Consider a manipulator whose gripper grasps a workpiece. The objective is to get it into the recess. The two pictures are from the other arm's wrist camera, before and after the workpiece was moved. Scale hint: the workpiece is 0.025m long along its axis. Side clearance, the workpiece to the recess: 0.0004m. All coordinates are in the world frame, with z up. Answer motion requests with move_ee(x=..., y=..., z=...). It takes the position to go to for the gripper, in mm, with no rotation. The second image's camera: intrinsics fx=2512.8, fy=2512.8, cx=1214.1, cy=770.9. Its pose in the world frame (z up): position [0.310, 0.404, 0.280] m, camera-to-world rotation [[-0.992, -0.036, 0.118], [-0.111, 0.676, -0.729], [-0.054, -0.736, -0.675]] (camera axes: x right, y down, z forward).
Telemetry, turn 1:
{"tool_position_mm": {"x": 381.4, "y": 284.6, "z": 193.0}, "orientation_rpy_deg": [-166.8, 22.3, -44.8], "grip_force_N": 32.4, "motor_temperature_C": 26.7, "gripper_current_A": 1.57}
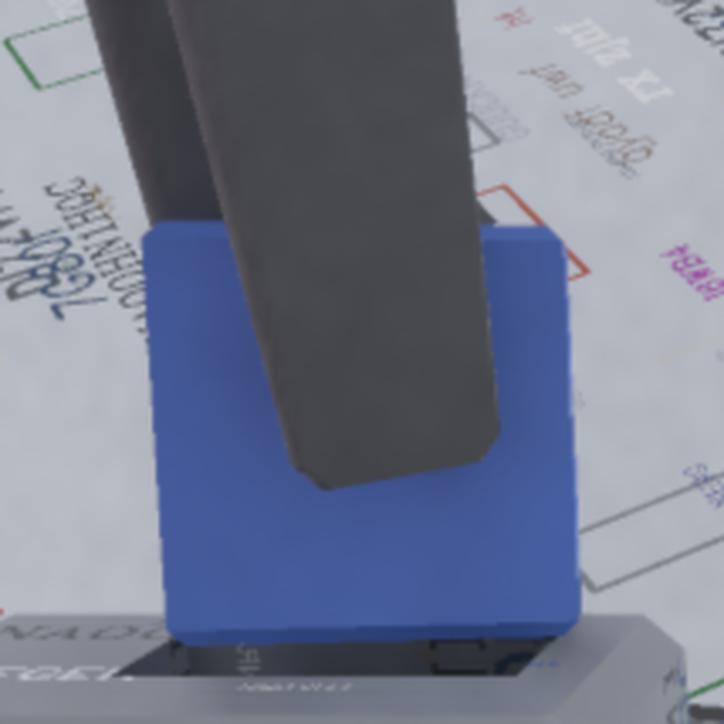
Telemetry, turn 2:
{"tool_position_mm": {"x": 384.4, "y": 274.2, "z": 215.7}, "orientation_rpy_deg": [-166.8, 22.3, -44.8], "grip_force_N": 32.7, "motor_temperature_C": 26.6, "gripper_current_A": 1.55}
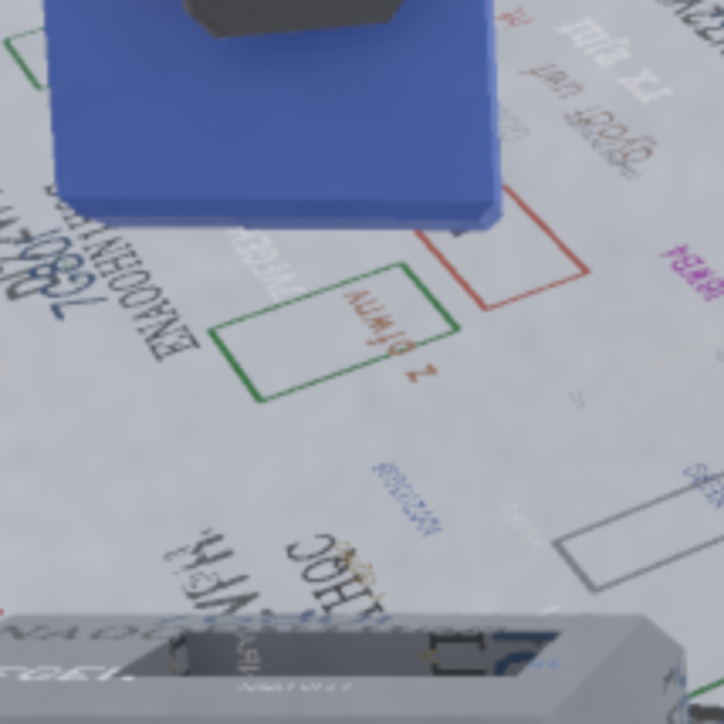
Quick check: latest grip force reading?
32.7 N
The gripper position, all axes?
{"x": 384.4, "y": 274.2, "z": 215.7}
